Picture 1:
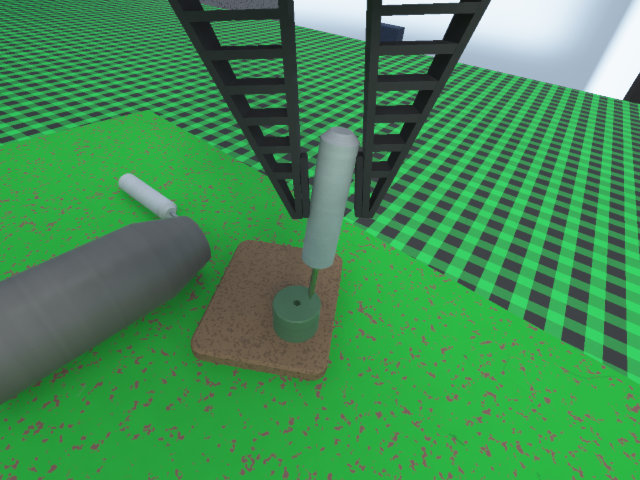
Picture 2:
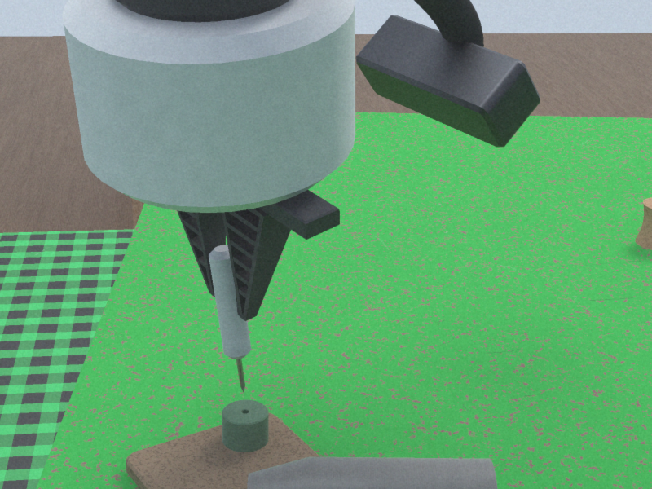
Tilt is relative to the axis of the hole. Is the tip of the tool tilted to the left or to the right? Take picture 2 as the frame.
The tip is tilted to the right.

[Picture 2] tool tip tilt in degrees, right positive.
7

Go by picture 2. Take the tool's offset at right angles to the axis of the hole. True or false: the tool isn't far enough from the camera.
False

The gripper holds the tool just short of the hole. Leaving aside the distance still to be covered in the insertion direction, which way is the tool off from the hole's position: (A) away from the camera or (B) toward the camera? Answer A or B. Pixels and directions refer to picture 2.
A
